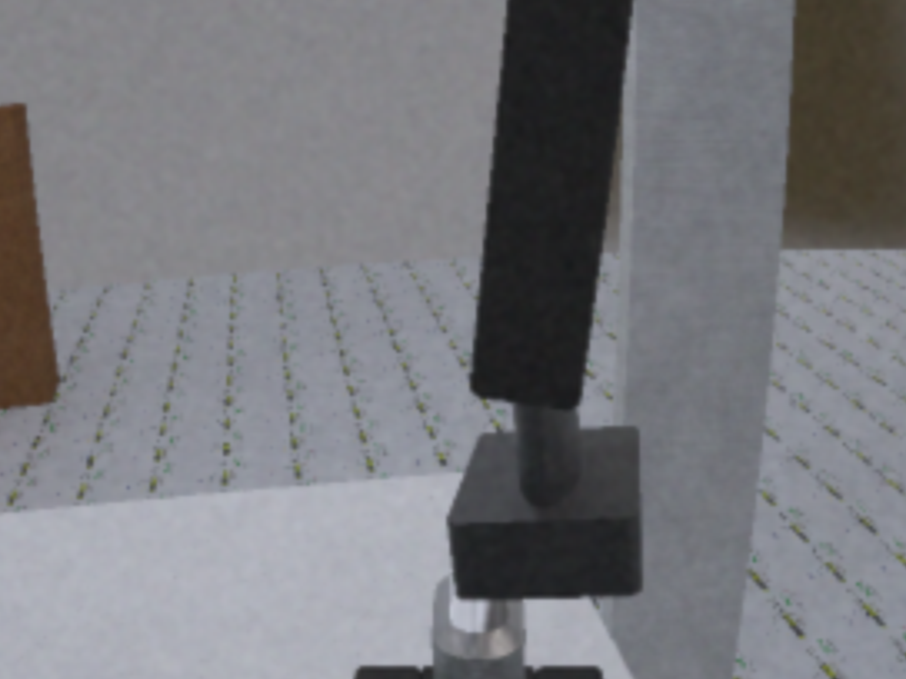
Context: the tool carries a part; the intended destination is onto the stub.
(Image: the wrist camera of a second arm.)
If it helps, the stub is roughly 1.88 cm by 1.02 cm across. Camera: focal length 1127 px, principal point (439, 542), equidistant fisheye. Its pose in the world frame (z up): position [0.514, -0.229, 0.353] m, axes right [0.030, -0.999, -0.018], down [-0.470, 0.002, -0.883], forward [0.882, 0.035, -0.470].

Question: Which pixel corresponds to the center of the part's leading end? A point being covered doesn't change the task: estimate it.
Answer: (556, 543)
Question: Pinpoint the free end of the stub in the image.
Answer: (478, 596)
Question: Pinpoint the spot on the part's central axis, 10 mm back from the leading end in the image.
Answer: (550, 456)
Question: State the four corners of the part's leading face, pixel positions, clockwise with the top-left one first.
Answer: (487, 499), (642, 493), (643, 597), (453, 603)
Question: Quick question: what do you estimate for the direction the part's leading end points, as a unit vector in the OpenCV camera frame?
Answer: [0.11, 0.91, 0.40]
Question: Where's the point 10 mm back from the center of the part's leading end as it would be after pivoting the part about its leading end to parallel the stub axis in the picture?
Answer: (559, 459)
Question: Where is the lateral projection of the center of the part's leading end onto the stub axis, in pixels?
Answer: (478, 544)
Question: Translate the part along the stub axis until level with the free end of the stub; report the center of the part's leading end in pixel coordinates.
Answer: (554, 594)
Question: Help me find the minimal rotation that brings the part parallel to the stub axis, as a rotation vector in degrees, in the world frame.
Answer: [5, -5, 0]
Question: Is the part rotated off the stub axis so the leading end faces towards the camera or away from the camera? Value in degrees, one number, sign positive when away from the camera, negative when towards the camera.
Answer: -5
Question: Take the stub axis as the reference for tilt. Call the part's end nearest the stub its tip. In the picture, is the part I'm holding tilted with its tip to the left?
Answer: No
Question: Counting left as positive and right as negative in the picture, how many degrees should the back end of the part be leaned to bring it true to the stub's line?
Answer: -6°
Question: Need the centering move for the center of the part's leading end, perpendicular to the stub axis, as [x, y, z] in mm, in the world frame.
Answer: [-0.4, 8.5, 0.0]
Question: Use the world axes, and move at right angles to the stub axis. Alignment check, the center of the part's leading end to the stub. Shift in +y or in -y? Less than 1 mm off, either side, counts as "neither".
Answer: +y
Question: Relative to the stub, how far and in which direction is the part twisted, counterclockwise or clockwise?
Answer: It's twisted 7° clockwise.
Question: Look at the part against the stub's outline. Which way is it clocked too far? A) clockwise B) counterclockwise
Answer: A
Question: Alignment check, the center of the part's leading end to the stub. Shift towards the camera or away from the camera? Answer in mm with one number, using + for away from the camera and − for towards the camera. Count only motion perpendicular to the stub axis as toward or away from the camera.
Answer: -0.7
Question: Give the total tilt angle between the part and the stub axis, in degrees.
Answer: 7
